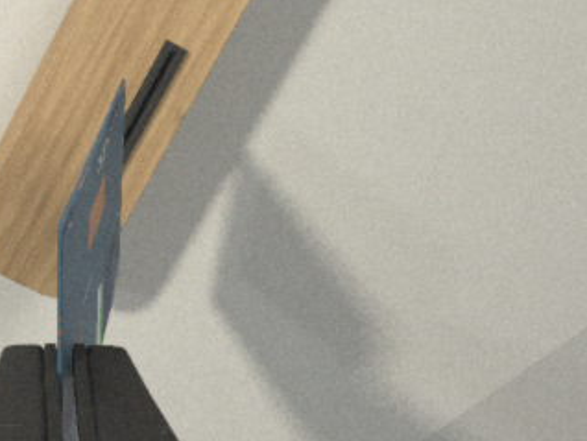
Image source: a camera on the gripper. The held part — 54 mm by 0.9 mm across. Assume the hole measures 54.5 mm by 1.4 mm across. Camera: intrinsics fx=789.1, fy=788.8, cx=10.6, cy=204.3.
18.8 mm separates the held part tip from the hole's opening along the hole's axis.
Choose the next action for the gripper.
Tilt the held part's tail end 17° right and 11° toward the top of the picture, pivoting on its tip. Turn it 28° clockwise, as seen from its tail end. Shift the held part 0.0045 m right and 0.0076 m toward the top of the picture. Then slide it straight in.
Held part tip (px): (120, 182)
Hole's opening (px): (124, 142)
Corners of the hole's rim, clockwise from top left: (169, 55), (174, 57), (81, 226), (77, 223)
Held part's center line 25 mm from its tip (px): (108, 222)
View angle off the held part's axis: 23°
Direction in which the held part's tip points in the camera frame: [0.24, -0.39, 0.89]
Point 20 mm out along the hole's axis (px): (140, 153)
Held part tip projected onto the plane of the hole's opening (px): (107, 169)
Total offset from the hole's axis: 0.0088 m
